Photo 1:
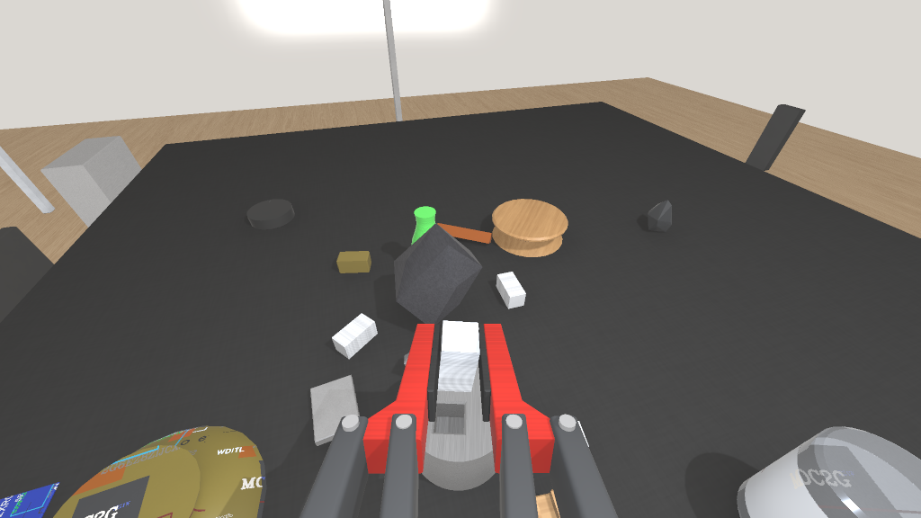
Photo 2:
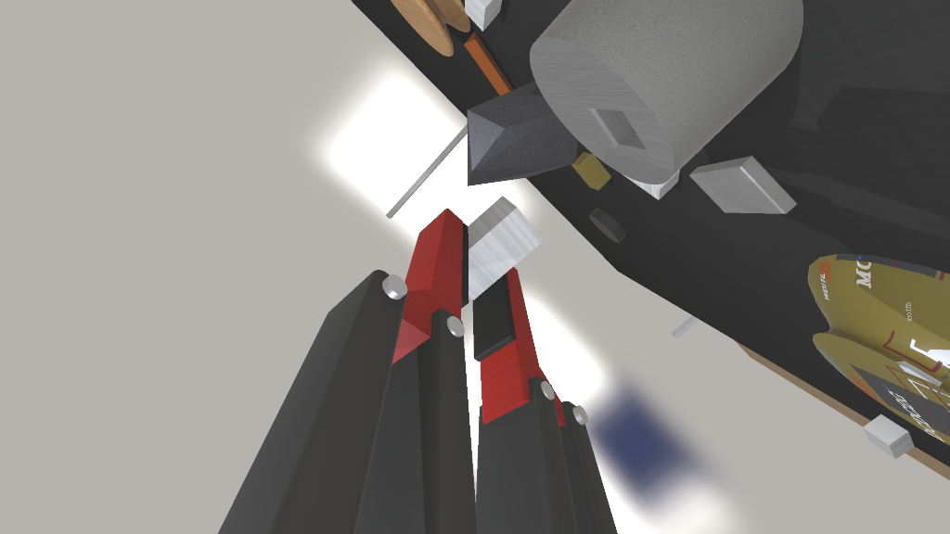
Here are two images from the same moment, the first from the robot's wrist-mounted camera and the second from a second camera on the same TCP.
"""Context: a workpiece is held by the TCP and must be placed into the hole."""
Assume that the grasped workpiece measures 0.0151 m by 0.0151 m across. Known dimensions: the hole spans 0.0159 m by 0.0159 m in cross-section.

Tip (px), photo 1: [454, 376]
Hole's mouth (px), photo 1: [449, 417]
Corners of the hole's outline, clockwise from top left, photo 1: [436, 402], [464, 403], [463, 432], [433, 431]
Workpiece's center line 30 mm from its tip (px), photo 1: [460, 336]
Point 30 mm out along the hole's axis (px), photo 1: [448, 387]
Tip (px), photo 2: [522, 217]
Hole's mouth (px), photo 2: [618, 131]
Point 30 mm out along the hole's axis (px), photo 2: [550, 201]
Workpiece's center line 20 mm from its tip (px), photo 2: [477, 256]
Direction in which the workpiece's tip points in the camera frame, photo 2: [0.75, -0.65, -0.12]
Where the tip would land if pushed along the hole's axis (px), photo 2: [613, 124]
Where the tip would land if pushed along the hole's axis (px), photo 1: [455, 416]
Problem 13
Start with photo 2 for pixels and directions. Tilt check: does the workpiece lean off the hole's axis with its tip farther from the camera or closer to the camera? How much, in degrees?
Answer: Farther, 2.5°
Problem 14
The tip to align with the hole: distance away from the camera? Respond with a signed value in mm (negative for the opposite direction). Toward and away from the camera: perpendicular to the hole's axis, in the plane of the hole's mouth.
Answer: +1
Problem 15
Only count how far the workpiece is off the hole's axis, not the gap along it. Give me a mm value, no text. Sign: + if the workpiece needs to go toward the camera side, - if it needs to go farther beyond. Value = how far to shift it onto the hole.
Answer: -1
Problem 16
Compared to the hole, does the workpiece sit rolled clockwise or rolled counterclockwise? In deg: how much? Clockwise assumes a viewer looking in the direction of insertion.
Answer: Counterclockwise, 2.4°
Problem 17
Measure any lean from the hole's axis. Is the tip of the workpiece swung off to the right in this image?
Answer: Yes.
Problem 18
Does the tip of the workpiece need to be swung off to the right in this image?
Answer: No.
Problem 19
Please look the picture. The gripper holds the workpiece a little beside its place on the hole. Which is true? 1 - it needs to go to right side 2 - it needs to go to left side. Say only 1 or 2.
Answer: 1
